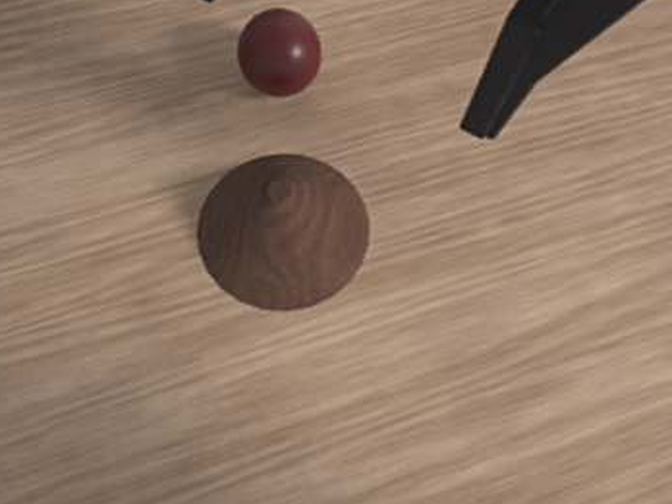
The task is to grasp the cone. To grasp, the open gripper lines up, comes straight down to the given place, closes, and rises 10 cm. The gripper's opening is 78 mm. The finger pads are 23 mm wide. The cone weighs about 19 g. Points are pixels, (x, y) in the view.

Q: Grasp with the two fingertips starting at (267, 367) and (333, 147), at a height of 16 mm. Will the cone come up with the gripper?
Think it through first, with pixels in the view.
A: Way in: clear.
The fingers overlap it by 12 mm from their tips.
They meet a corner or a slope.
That's too steep for friction to hold.
Answer: No
